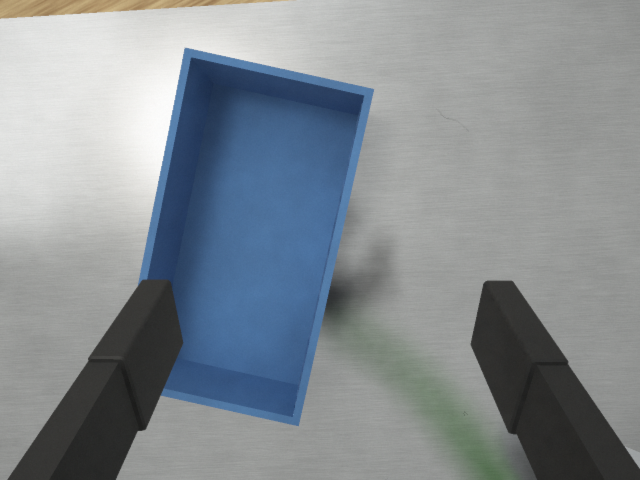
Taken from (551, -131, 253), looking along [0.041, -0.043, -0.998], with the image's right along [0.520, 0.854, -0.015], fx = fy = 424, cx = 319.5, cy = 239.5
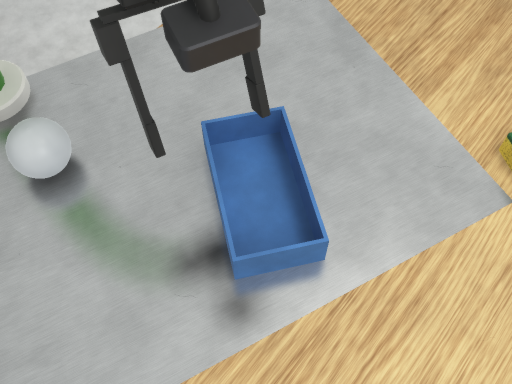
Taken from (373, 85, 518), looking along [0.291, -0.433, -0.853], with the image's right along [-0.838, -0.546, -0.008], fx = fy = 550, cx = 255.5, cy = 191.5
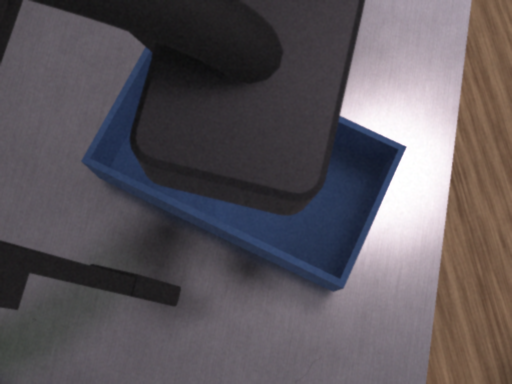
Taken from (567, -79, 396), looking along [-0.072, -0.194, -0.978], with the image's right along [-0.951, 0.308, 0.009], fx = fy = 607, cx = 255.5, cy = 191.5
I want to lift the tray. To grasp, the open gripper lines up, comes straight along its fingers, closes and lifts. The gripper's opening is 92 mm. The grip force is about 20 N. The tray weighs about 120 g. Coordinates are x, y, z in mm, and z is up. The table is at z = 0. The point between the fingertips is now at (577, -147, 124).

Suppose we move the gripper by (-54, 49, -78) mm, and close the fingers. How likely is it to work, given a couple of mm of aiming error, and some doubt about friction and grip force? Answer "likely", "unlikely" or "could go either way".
could go either way

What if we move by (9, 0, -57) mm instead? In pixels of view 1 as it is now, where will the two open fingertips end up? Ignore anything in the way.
(233, 301) and (441, 302)

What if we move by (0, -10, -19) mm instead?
(173, 314) and (433, 315)

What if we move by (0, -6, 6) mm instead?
(153, 328) and (465, 330)

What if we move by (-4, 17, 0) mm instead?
(217, 274) and (517, 275)

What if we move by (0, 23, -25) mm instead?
(253, 265) and (505, 266)

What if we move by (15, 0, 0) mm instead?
(203, 353) and (500, 354)

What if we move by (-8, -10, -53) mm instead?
(191, 280) and (404, 281)

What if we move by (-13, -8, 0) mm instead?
(132, 290) and (430, 291)
